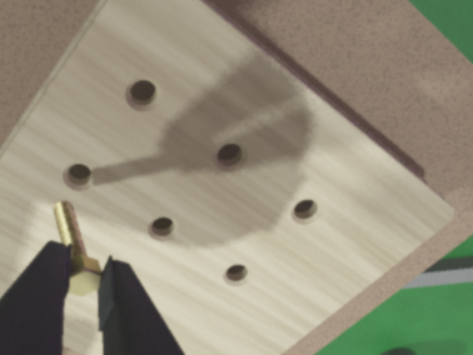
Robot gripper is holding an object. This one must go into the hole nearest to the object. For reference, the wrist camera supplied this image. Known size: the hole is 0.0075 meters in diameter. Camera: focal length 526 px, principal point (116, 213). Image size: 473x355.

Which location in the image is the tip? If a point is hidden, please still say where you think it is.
(63, 208)
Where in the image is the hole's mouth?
(79, 176)
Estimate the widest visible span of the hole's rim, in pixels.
25 px
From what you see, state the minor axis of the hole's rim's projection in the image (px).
22 px
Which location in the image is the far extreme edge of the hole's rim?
(77, 187)
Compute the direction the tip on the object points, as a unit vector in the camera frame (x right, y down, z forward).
[-0.24, -0.64, 0.73]
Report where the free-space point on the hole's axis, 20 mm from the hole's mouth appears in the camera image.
(75, 211)
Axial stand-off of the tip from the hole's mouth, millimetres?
11 mm
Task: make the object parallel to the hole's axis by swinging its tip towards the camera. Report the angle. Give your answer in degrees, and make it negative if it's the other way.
-6.2
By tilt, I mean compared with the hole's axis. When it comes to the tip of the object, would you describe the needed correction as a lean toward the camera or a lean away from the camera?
Away
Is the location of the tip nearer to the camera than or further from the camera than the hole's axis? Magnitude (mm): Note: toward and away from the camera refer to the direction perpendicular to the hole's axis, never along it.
Further, 5 mm
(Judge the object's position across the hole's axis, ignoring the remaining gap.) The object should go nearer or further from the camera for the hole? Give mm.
Nearer, 5 mm.
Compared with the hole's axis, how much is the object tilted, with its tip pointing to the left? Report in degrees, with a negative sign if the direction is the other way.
15.3
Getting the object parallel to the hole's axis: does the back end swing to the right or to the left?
Left
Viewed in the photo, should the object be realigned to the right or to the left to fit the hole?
Right
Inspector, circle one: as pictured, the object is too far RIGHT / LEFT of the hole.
Left
